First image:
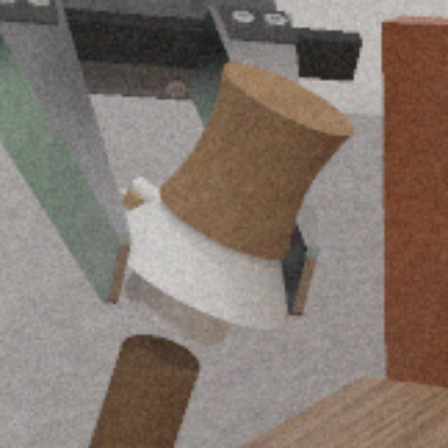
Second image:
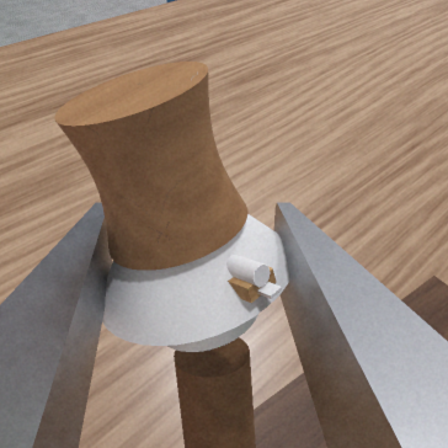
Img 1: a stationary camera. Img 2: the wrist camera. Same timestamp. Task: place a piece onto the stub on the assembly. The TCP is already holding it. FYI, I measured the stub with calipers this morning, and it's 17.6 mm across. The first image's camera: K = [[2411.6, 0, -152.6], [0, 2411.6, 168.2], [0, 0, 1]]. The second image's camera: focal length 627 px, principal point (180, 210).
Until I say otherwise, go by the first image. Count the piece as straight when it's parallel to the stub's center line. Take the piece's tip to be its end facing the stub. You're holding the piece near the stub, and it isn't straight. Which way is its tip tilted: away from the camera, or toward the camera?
toward
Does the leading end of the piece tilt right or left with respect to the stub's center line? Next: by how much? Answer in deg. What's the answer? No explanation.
left, 9.2°
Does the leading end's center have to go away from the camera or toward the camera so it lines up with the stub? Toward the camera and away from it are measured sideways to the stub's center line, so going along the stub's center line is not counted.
toward
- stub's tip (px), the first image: (160, 356)
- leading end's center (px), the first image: (174, 313)
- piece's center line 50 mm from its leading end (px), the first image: (281, 113)
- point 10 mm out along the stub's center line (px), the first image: (173, 317)
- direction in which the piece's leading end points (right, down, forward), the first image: [-0.40, 0.85, 0.34]
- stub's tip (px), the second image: (211, 353)
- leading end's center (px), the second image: (207, 315)
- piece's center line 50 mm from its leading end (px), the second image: (136, 109)
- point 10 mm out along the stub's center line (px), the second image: (208, 316)
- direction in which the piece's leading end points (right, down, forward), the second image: [0.29, 0.85, 0.43]
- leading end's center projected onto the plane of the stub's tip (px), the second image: (211, 355)
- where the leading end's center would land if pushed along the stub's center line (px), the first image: (160, 354)
